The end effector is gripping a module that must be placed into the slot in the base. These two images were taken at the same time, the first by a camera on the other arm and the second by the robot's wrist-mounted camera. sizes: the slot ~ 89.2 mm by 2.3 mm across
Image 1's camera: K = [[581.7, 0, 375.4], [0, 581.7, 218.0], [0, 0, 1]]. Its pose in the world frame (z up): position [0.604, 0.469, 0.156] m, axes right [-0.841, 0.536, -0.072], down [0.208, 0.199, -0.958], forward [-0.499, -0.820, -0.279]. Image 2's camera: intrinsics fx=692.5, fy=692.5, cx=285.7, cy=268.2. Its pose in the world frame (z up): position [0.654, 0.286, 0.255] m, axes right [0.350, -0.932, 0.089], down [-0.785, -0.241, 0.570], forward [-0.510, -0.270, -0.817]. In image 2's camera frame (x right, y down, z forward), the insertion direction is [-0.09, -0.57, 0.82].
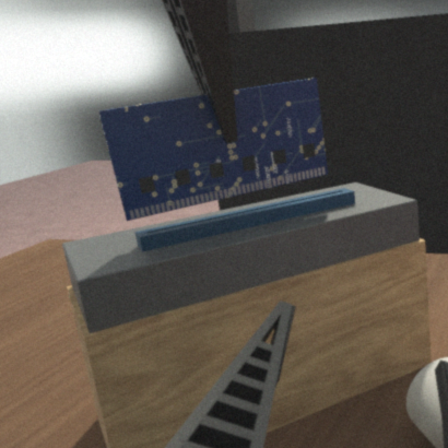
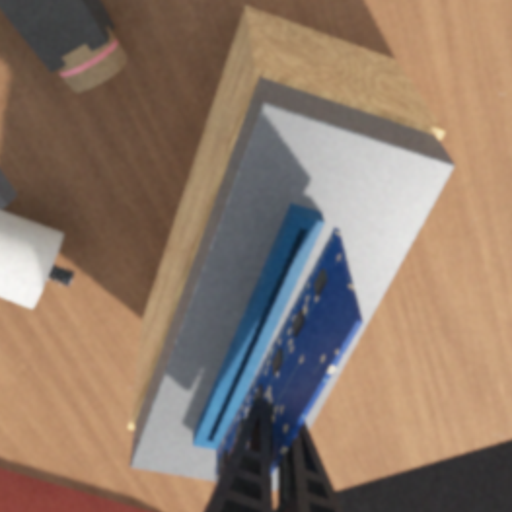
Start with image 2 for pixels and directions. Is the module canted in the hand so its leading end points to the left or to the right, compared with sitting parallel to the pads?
left

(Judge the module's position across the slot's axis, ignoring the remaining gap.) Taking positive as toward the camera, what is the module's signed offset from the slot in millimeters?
+4.1 mm

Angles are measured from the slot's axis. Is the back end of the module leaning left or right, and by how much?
Left, 2°

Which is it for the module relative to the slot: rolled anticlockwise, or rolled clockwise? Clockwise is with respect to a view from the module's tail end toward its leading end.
clockwise

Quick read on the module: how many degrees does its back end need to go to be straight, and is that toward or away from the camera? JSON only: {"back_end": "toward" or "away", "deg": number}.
{"back_end": "away", "deg": 4}

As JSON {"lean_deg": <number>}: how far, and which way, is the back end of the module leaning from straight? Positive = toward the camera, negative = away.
{"lean_deg": 4}

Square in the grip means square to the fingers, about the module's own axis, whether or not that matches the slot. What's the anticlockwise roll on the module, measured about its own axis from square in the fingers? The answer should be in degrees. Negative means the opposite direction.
0
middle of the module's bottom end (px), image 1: (234,195)
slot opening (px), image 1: (253,209)
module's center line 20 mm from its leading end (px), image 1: (226,150)
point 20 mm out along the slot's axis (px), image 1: (247,164)
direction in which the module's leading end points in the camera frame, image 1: [0.09, 0.93, 0.35]
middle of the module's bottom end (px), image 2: (272,349)
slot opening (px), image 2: (251,346)
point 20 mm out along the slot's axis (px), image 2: (255,392)
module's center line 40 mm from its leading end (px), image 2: (277,447)
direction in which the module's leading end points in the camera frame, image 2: [-0.05, -0.51, 0.86]
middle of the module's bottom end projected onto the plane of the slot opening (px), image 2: (270,334)
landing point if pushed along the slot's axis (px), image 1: (236,211)

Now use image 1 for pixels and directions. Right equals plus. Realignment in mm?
7.1 mm

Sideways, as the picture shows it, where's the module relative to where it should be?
Too far left

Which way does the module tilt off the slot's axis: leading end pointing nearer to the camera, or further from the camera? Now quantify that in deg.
further, 4°

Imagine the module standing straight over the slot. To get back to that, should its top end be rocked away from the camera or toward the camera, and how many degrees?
Away from the camera, 4 degrees.
